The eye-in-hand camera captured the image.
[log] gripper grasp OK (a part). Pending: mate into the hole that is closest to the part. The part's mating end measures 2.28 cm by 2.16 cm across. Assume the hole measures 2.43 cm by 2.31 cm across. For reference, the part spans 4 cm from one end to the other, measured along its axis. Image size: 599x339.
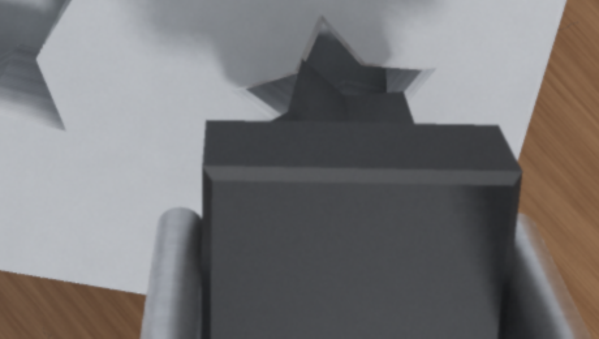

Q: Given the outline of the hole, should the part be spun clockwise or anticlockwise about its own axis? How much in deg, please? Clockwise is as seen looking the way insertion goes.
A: clockwise, 7°
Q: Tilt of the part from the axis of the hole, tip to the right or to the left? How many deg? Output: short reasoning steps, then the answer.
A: Tip at [327, 139]
30 mm back along its center line: [346, 259]
If it were straight, that would be at [319, 294]
The difference has a component of 25.4 px to the right
At about 9.32 px/mm, that's 25.4 / 9.32 = 2.7 mm
Its rear end leans asin(2.7 / 30) = 5° that way, so its tip points to the left
Answer: left, 5°
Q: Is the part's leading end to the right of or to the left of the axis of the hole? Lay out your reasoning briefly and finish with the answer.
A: Tip at [327, 139], hole at [336, 107]
Gap along the axis ≈ 6.9 mm
Pushed straight in, it lands at [328, 111]
Its miss has a component of 8.3 px to the left
Scale that way ≈ 7.32 px/mm
Offset = 8.3 / 7.32 = 1.1 mm
Answer: left
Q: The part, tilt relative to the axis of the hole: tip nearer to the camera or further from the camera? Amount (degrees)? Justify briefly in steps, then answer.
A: If it were straight, the part would be seen about 34° from end-on
It's seen about 25° from end-on
Its rear end leans 34 - 25 = 9° nearer to the camera, so its tip points further from the camera
Answer: further, 9°
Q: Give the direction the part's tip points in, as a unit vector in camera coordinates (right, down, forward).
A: [0.01, -0.33, 0.94]
